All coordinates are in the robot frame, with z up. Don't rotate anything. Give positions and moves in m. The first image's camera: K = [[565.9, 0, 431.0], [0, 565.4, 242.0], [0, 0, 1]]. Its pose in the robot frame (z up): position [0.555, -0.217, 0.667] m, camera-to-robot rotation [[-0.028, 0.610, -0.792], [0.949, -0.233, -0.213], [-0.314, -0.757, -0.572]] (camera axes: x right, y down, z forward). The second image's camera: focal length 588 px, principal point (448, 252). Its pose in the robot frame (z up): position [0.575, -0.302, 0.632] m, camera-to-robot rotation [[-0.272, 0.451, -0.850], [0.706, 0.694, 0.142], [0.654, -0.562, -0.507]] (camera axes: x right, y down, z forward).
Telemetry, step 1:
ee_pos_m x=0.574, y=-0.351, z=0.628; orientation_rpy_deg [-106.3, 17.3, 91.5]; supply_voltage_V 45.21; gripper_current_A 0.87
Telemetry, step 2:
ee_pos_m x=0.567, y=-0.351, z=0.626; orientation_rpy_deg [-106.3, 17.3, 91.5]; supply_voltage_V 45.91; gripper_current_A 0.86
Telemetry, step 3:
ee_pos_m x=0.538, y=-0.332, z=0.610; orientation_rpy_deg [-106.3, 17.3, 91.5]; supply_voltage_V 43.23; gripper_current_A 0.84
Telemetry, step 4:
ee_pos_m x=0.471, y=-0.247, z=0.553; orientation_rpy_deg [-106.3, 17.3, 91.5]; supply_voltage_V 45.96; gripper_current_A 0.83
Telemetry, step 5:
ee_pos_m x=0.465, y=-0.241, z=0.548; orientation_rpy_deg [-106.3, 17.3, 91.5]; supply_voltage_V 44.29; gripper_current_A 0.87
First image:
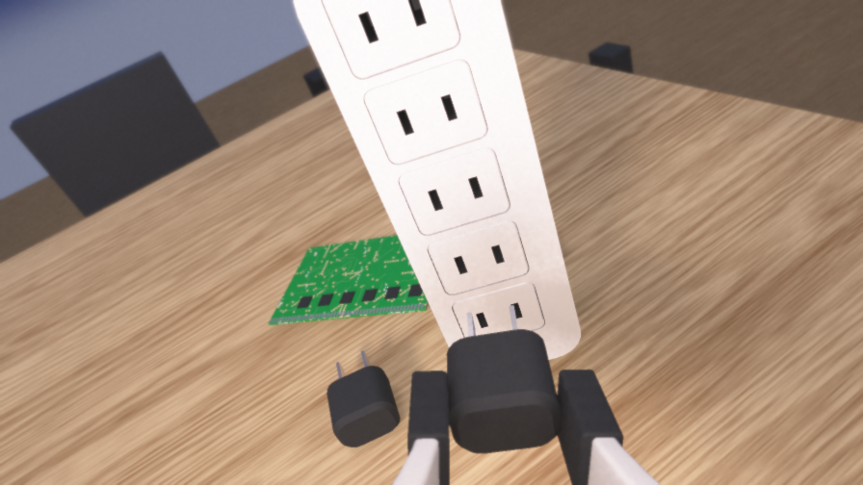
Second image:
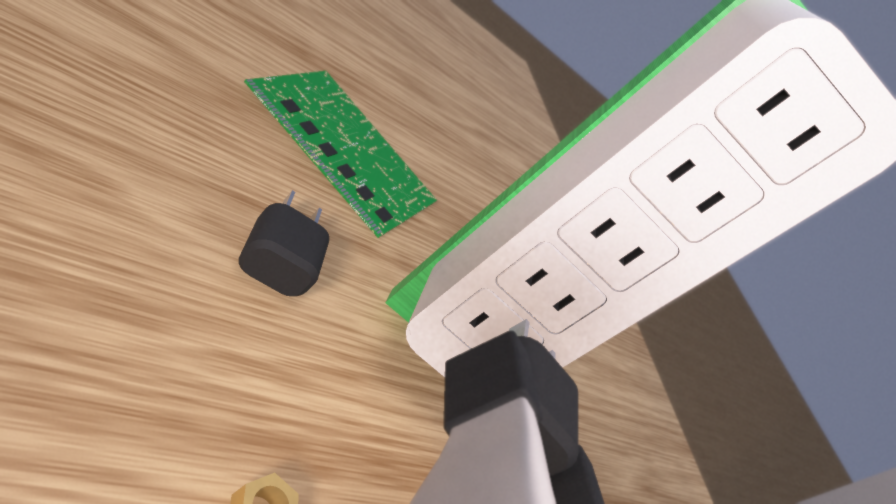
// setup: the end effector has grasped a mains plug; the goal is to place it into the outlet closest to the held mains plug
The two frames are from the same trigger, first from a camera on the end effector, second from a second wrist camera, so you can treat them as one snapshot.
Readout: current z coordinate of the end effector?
0.548

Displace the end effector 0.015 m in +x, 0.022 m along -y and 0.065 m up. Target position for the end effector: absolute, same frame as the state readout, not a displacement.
x=0.480, y=-0.263, z=0.613

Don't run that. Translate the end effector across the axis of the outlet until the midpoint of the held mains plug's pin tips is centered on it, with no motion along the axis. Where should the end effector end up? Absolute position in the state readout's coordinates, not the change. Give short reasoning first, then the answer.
Now at x=0.465, y=-0.241, z=0.548
Move by x=0.000, y=0.000, z=0.005
x: 0.465 + 0.000 = 0.465
y: -0.241 + 0.000 = -0.241
z: 0.548 + 0.005 = 0.553
Answer: x=0.465, y=-0.241, z=0.553

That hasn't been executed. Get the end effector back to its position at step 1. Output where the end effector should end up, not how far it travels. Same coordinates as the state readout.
x=0.574, y=-0.351, z=0.628
